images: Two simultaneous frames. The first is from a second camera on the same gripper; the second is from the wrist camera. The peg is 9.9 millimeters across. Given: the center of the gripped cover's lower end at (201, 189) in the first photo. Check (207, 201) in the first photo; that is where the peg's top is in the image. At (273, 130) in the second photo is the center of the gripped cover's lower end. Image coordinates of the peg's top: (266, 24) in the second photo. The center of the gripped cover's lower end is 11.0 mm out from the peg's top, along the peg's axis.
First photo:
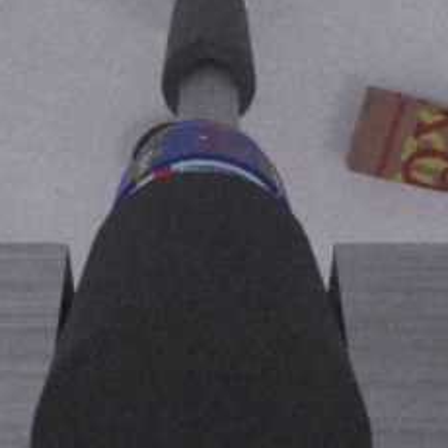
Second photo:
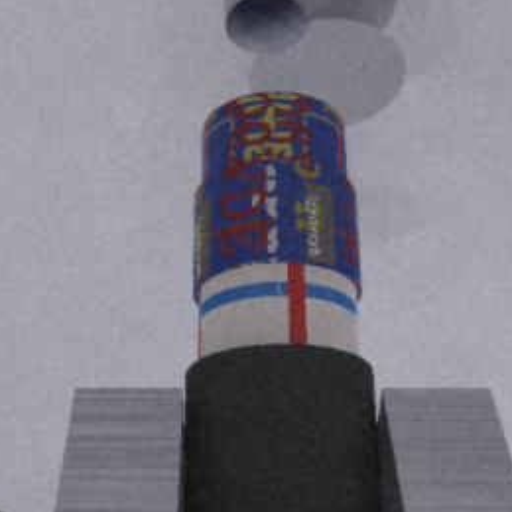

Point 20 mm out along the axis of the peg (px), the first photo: (206, 275)
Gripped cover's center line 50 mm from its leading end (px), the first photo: (201, 380)
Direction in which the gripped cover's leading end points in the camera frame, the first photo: [0.00, -0.27, 0.96]
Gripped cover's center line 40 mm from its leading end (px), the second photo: (281, 460)
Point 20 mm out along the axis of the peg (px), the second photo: (272, 154)
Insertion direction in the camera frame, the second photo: [-0.01, -0.85, 0.53]
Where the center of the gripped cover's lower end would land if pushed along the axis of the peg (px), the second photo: (269, 63)
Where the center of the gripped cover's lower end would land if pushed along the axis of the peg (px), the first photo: (202, 155)
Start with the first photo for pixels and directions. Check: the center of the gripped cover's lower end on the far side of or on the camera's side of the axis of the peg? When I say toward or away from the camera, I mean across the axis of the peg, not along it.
Camera's side
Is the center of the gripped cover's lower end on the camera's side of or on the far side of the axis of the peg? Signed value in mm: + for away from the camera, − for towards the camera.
-6.5
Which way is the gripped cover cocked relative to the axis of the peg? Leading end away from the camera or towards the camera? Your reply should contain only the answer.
Away
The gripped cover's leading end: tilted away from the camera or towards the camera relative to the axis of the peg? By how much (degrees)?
Away, 8°
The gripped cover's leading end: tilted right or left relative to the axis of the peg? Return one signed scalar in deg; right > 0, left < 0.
0
